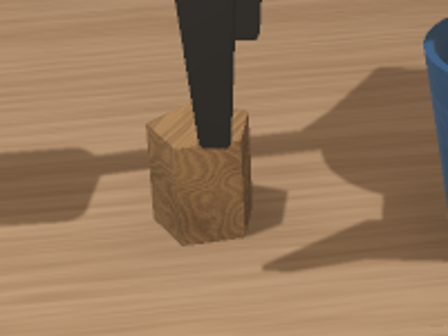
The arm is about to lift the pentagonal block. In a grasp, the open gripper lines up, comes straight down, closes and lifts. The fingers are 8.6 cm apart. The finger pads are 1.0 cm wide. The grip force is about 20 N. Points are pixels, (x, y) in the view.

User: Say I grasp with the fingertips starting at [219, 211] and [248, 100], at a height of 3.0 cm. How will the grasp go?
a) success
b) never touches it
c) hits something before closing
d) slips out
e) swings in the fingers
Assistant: a
